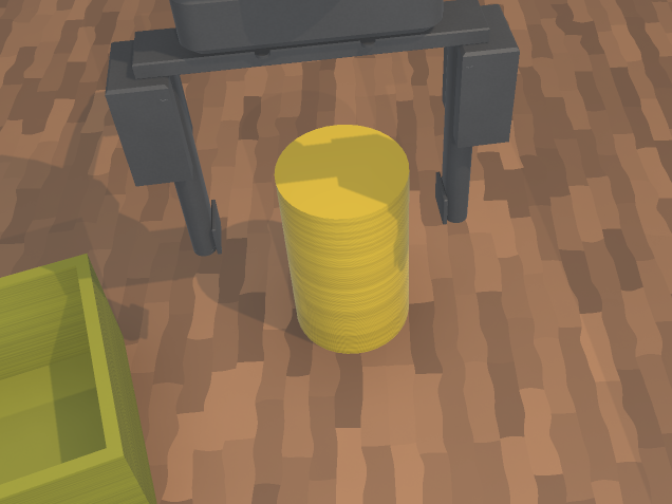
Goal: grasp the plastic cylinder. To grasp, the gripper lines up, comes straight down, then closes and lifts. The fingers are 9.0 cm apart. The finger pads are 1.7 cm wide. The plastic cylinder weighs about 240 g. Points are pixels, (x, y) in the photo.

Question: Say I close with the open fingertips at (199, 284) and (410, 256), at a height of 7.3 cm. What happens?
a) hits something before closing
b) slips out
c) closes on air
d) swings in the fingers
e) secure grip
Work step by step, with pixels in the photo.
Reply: Way in: clear.
The fingers overlap it by 2.7 cm from their tips.
They meet a corner or a slope.
That's too steep for friction to hold.
Answer: b
